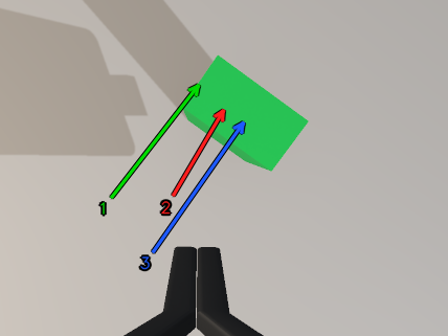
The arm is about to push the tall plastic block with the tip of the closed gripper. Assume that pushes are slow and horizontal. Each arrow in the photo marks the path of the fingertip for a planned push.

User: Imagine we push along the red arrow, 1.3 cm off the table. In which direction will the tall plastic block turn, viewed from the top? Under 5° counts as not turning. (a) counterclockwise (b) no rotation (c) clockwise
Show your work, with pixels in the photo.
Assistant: The push goes from (173, 194) to (223, 111).
In the photo, it goes mostly up.
The center of mass is at (234, 120). Projected to the push's height, it's at (230, 123).
The push's line passes left of the center of mass.
Pushing up, left of the center of mass, turns it clockwise.
Answer: c
